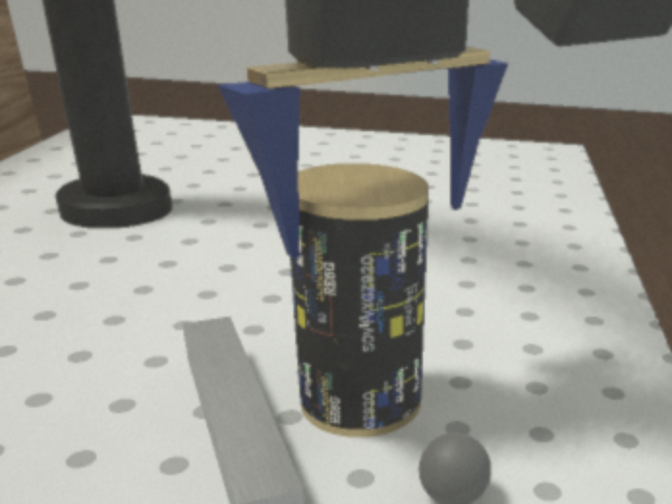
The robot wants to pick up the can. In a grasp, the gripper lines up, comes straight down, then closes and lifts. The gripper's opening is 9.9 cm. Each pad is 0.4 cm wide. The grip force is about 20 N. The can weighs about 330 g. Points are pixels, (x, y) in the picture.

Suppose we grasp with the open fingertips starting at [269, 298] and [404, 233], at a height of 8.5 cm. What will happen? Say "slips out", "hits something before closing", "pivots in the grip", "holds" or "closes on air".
holds
